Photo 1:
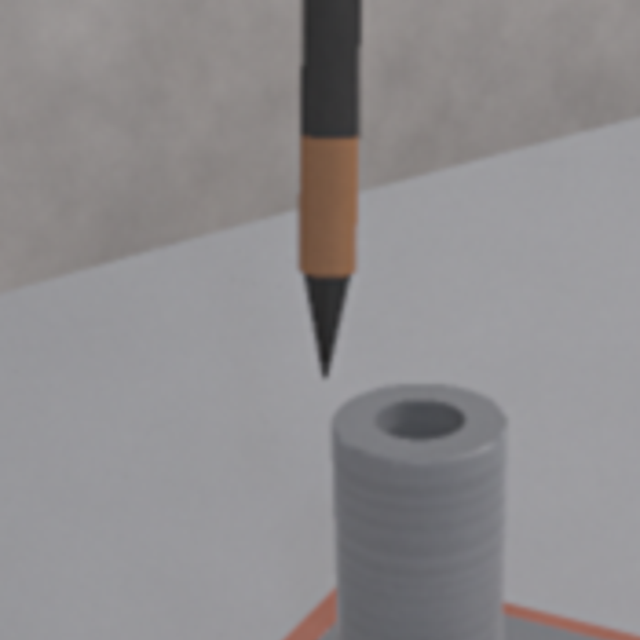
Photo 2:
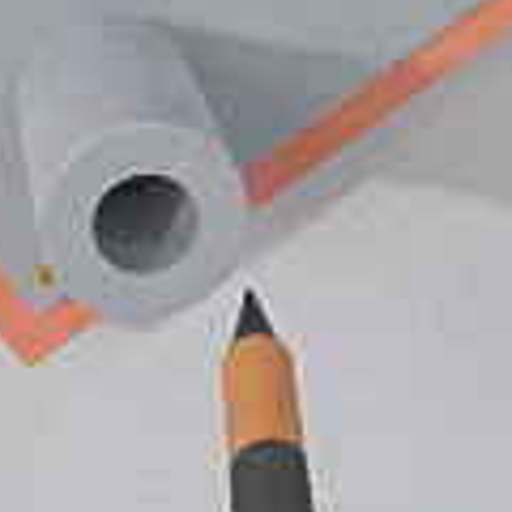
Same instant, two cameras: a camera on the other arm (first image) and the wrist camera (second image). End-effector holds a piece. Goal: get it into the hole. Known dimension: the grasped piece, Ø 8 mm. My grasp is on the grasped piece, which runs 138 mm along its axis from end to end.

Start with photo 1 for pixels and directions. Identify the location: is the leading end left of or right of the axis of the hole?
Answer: Left
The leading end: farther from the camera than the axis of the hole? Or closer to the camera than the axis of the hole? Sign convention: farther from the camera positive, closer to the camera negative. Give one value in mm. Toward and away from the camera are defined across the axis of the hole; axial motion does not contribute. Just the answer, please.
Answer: 0.7
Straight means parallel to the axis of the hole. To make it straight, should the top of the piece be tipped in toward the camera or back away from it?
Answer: It should be tipped 9 degrees in toward the camera.
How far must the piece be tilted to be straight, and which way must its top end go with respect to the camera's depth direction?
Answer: 9 degrees, top end toward the camera
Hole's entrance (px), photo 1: (419, 419)
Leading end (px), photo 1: (325, 377)
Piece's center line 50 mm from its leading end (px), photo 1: (331, 14)
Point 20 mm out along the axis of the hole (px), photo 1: (419, 286)
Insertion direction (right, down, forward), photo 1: [0.04, 0.92, 0.39]
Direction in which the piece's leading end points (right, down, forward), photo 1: [-0.01, 0.97, 0.24]
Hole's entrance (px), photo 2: (146, 224)
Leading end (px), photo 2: (249, 291)
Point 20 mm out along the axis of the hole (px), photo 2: (168, 295)
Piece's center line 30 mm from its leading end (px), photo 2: (265, 448)
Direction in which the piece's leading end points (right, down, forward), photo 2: [-0.11, -0.40, 0.91]
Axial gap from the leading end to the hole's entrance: 6.4 mm
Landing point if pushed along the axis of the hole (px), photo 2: (239, 269)
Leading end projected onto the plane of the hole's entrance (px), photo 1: (326, 419)
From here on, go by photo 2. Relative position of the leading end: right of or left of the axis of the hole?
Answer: Right
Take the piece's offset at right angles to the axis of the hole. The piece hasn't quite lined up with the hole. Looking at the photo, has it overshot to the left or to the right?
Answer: It has overshot to the right.
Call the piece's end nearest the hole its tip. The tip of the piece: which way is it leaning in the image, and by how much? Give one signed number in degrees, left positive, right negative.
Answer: -8°
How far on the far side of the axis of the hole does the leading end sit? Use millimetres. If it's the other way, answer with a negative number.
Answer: 9.9
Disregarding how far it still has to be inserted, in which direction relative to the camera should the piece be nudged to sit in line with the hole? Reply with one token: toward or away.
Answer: toward
